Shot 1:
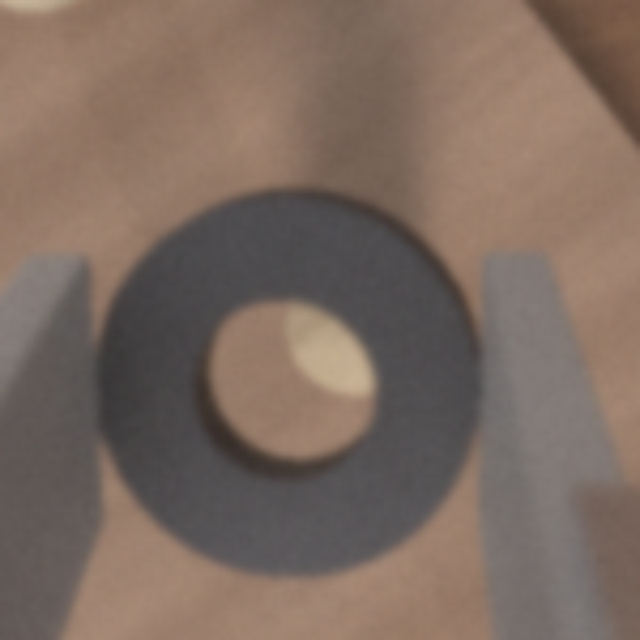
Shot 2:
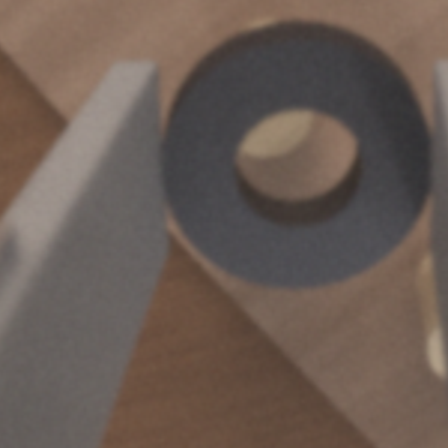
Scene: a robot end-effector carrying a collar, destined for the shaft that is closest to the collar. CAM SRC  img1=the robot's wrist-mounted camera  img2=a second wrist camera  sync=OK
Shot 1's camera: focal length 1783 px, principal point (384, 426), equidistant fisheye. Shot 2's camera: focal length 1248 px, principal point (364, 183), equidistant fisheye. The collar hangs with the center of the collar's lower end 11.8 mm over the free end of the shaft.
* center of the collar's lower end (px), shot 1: (297, 373)
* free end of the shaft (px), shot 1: (355, 327)
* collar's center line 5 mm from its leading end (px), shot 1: (285, 388)
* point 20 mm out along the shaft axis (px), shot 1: (342, 404)
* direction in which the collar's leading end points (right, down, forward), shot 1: [0.11, -0.24, 0.96]
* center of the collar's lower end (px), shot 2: (295, 144)
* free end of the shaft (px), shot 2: (264, 111)
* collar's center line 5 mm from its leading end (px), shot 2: (298, 165)
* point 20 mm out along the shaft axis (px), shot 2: (255, 176)
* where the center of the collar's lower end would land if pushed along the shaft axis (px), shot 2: (297, 108)
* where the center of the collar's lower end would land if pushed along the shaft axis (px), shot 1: (308, 330)
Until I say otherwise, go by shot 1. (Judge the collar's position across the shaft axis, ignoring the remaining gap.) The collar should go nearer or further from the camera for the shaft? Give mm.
Nearer, 1.1 mm.
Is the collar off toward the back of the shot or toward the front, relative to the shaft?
Toward the back
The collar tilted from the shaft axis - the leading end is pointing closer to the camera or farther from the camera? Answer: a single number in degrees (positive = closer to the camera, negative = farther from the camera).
-3.1
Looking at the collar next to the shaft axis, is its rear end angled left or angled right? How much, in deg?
left, 5.4°
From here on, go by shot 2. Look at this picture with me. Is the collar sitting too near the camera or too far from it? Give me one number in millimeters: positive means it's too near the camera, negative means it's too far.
+0.7 mm
